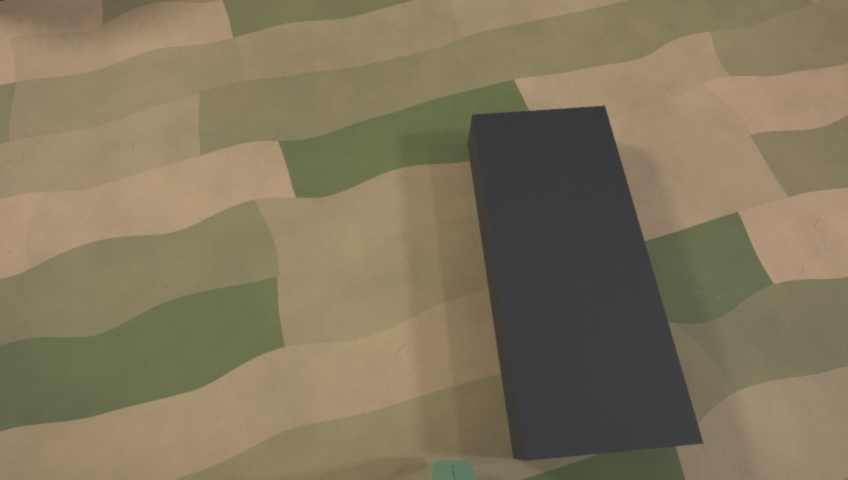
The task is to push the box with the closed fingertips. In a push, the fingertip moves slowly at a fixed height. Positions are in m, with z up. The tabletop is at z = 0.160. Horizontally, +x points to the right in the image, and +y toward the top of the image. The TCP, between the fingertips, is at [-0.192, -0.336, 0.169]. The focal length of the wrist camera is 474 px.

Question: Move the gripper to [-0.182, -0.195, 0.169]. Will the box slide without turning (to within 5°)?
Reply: Yes
